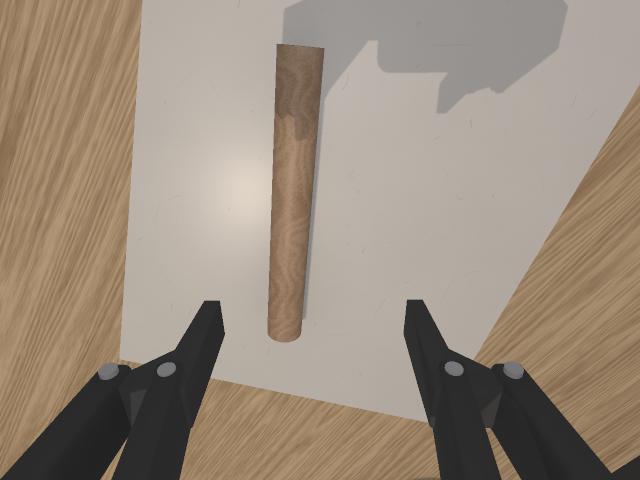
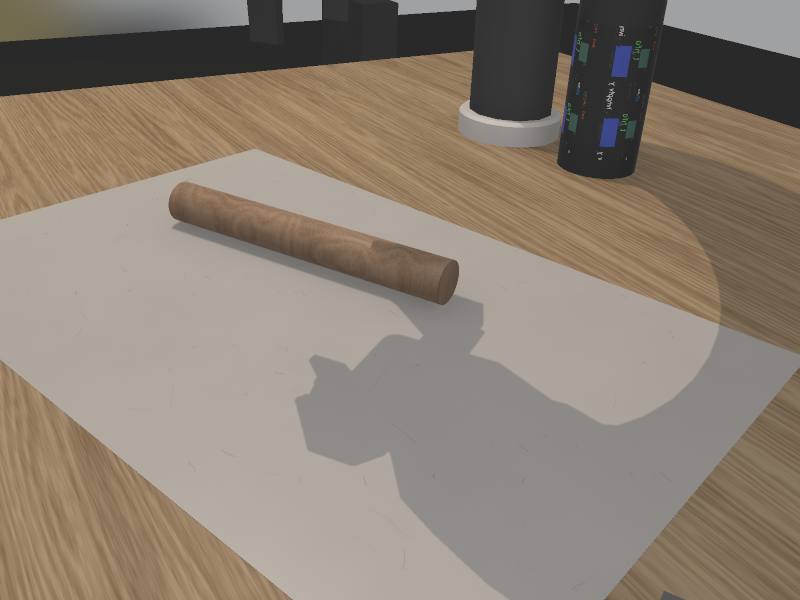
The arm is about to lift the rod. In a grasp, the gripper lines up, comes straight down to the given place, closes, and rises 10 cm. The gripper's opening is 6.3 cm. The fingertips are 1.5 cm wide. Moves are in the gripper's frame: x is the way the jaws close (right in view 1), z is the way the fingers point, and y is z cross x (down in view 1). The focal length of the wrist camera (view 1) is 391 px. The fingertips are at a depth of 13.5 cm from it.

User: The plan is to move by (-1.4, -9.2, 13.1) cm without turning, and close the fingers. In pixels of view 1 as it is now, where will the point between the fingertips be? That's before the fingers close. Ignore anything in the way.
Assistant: (289, 28)

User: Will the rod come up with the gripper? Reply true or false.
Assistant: false

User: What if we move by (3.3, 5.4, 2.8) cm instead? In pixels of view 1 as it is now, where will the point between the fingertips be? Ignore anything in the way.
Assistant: (386, 372)

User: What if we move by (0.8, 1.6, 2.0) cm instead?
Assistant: (335, 319)

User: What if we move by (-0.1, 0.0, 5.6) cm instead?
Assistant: (314, 244)

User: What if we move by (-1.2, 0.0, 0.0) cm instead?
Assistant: (277, 317)
